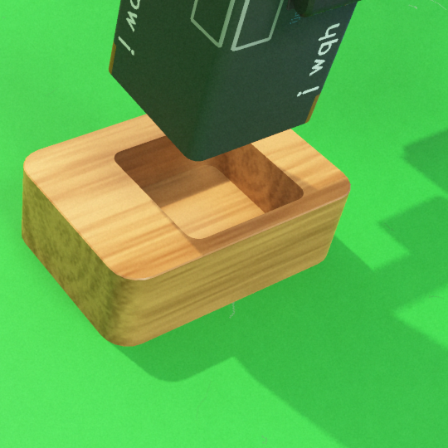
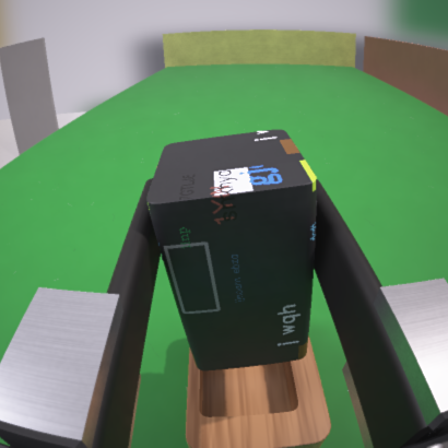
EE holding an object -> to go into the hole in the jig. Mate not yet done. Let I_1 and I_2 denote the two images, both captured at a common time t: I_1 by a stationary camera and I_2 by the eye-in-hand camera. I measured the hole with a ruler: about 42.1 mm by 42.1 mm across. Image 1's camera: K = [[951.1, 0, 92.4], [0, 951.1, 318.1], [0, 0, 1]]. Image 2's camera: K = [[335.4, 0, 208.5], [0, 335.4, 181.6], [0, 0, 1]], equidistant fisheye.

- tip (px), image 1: [208, 93]
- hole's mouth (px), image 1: [208, 174]
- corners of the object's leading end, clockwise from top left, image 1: [103, 66], [223, 30], [315, 120], [192, 165]
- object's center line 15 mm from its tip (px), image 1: [222, 46]
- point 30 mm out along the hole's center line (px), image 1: [226, 88]
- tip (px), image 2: [247, 324]
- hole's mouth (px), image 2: [246, 374]
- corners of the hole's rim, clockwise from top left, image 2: [200, 341], [285, 336], [300, 410], [199, 417]
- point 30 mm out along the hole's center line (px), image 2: [248, 336]
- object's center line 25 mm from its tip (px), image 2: [242, 280]
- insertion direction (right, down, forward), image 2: [0.05, 0.90, 0.44]
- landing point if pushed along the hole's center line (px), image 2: [245, 364]
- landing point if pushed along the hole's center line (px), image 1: [191, 181]

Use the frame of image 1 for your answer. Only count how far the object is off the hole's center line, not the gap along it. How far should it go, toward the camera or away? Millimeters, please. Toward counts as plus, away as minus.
-4.3 mm

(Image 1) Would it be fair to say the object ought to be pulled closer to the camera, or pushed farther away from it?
pushed

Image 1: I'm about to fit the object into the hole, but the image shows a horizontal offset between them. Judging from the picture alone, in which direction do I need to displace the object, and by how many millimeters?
Right, 4.4 mm.

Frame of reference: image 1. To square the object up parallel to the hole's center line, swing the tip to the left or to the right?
right

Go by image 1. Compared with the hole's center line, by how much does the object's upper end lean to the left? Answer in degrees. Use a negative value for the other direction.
-4

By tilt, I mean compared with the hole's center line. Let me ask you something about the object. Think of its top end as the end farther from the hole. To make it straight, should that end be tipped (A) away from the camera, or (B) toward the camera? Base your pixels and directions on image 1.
A
